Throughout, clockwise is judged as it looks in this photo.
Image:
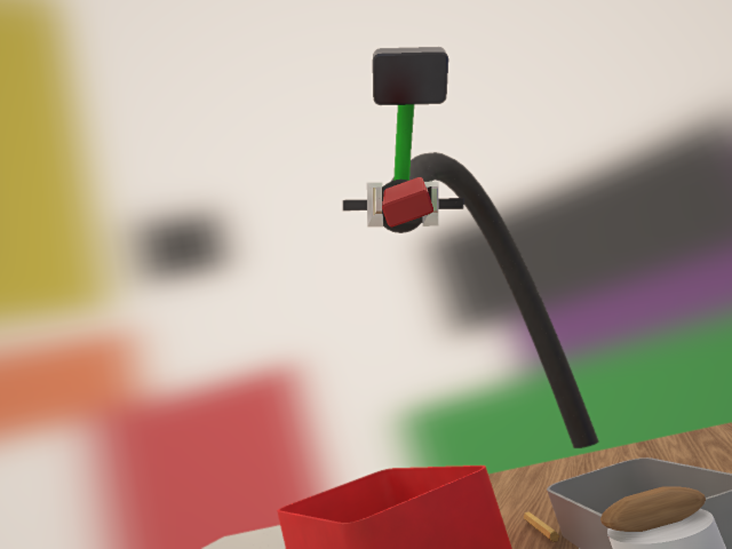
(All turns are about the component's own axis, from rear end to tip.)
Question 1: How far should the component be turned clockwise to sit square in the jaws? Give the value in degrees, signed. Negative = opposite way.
19
